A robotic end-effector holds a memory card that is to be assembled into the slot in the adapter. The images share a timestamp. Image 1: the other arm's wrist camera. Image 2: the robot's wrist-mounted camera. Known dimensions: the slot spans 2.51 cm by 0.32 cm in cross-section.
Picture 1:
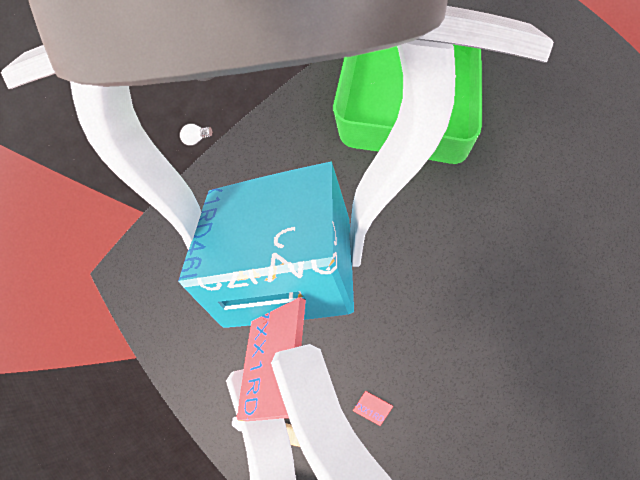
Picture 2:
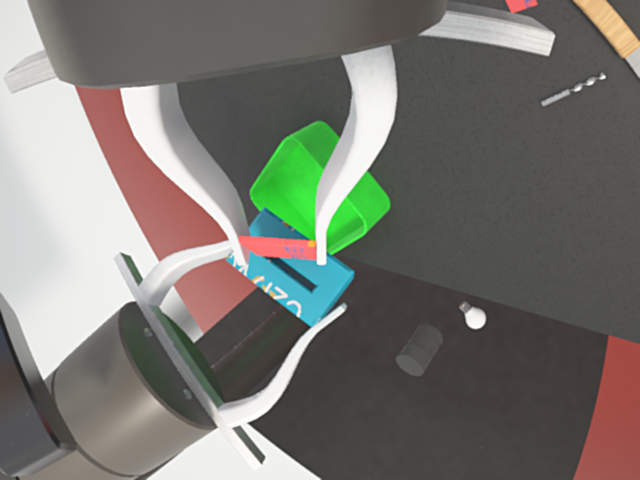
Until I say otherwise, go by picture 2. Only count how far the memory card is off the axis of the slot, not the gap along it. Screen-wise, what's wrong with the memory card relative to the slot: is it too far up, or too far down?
It's too far up on the screen.

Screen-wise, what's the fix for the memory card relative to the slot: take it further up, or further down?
Take it further down on the screen.

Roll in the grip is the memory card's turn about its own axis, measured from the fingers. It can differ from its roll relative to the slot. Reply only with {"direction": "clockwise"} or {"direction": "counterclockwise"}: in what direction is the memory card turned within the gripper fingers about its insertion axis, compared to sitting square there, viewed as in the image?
{"direction": "clockwise"}

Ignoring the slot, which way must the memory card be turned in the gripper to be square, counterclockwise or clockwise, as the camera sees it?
It must be turned counterclockwise in the gripper.

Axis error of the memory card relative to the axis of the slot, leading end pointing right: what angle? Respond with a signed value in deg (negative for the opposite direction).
-4

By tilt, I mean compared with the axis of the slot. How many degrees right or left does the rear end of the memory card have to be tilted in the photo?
4° left.

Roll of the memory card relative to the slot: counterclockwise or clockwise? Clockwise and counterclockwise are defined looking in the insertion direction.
Counterclockwise

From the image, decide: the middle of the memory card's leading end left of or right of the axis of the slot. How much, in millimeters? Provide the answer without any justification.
Left, 0.2 mm
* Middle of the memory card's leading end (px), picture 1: (276, 311)
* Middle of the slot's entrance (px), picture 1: (260, 301)
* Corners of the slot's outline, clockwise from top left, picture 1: (220, 302), (299, 292), (303, 298), (225, 308)
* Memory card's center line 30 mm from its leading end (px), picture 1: (263, 412)
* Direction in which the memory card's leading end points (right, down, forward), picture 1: [0.06, -0.79, 0.61]
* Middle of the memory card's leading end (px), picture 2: (287, 255)
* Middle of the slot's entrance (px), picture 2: (288, 269)
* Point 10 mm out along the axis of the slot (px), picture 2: (284, 267)
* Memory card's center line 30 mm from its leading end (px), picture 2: (277, 242)
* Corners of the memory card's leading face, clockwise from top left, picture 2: (258, 250), (318, 254), (317, 260), (257, 255)
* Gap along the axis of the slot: 1.3 mm
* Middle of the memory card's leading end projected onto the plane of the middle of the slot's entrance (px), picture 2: (288, 255)
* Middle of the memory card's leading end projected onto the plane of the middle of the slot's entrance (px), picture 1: (276, 307)

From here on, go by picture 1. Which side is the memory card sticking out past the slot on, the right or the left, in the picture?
right

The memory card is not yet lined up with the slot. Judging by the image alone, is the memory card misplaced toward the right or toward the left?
Toward the right

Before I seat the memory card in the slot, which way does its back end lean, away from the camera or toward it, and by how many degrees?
Away from the camera, by 4 degrees.

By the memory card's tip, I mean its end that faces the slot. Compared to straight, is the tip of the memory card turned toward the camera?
Yes
